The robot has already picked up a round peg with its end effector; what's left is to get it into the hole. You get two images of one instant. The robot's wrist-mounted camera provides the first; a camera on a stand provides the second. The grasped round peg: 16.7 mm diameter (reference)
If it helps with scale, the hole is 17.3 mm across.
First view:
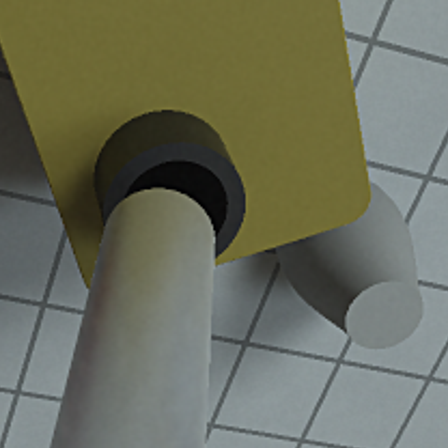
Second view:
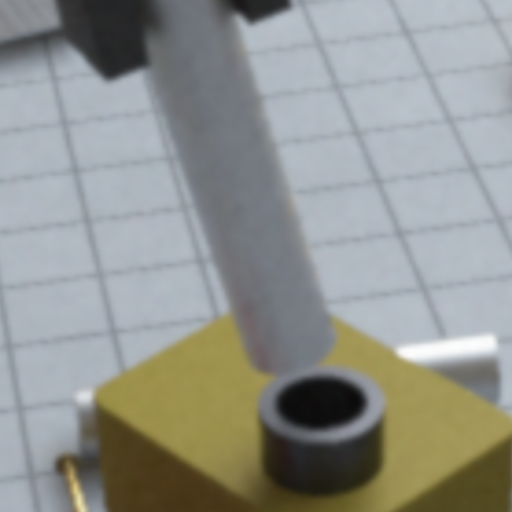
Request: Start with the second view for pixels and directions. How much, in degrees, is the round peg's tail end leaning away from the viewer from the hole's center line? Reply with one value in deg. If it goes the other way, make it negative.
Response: -2
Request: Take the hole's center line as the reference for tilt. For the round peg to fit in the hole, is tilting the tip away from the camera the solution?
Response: No
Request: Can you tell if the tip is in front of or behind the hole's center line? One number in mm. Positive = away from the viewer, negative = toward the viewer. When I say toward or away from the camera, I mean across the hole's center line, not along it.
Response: -0.4
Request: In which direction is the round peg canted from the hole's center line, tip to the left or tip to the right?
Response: Right
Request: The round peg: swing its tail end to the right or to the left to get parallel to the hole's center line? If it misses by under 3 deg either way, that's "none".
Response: Right
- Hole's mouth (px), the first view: (174, 210)
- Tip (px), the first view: (158, 241)
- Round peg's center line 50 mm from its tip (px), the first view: (132, 422)
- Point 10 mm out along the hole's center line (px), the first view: (185, 240)
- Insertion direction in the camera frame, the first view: [-0.12, -0.59, 0.80]
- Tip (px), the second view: (291, 345)
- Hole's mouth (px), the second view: (321, 402)
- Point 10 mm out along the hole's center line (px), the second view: (319, 359)
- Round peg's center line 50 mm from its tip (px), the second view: (216, 119)
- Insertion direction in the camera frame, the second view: [0.07, 0.78, 0.62]
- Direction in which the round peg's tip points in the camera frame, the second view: [0.29, 0.73, 0.62]
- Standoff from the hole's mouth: 13.5 mm
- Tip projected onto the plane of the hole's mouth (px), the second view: (293, 404)
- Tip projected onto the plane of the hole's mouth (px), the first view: (145, 201)
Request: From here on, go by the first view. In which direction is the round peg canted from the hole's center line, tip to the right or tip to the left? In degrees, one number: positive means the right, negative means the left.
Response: +10
